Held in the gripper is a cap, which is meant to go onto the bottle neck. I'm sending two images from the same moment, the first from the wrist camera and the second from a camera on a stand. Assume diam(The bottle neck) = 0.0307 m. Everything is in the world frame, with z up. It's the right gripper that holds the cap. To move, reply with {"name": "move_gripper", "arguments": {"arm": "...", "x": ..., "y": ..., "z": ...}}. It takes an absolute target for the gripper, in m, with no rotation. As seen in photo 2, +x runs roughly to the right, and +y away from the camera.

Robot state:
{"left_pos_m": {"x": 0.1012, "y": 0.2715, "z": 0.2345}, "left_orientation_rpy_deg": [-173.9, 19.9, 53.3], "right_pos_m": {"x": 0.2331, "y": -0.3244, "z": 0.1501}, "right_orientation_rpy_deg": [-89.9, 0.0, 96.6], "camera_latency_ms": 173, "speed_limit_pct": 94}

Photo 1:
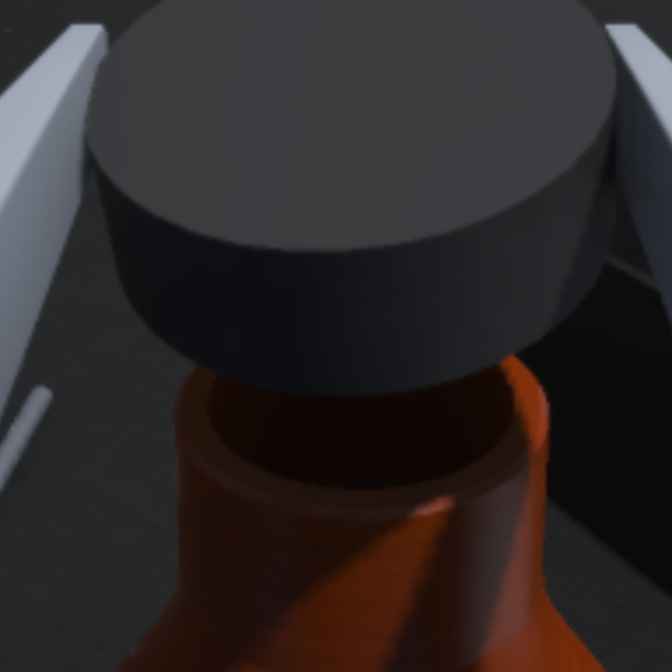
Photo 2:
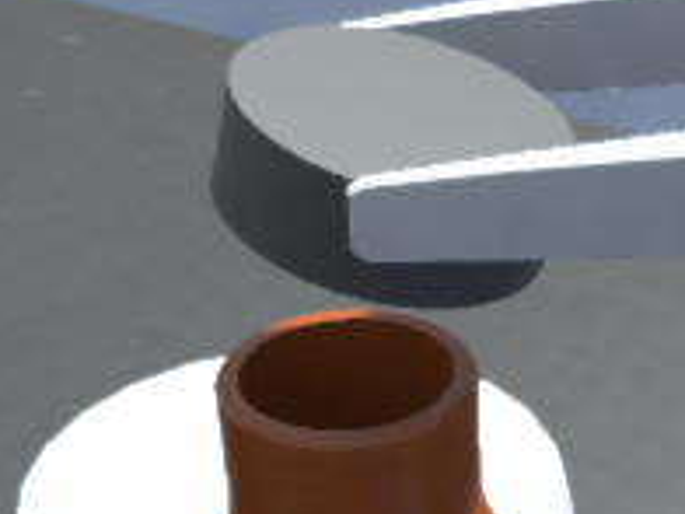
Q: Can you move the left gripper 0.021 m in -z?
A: {"name": "move_gripper", "arguments": {"arm": "left", "x": 0.1012, "y": 0.2715, "z": 0.2135}}
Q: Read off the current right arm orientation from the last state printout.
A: [-89.9, 0.0, 96.6]
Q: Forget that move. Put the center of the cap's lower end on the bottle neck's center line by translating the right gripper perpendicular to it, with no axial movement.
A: {"name": "move_gripper", "arguments": {"arm": "right", "x": 0.2281, "y": -0.3251, "z": 0.1501}}
